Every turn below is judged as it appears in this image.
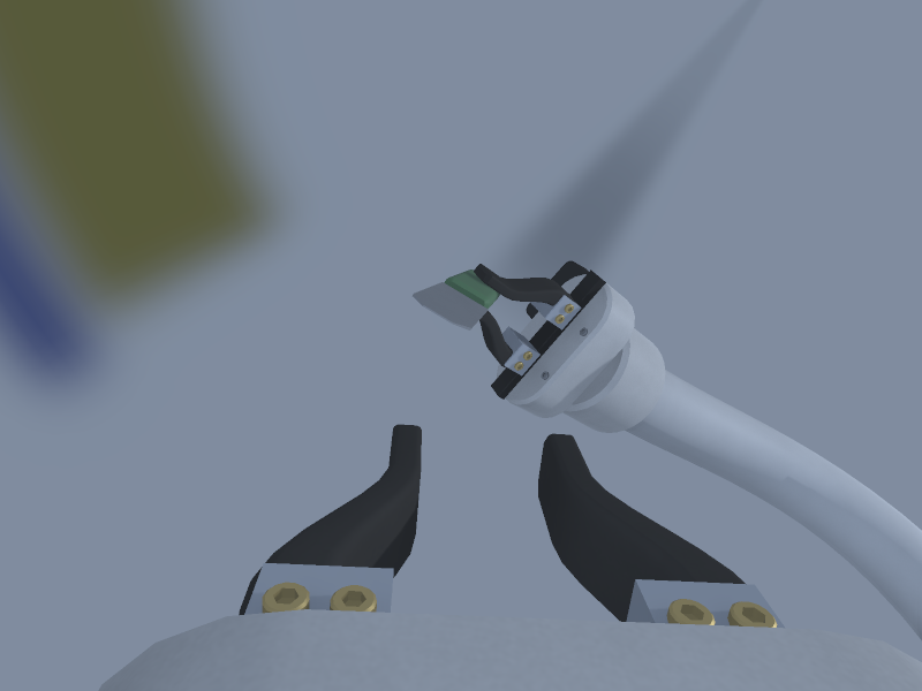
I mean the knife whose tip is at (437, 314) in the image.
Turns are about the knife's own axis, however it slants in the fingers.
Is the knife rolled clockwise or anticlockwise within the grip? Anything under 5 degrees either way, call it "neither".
Anticlockwise
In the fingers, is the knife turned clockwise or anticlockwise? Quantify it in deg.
Anticlockwise, 9 degrees
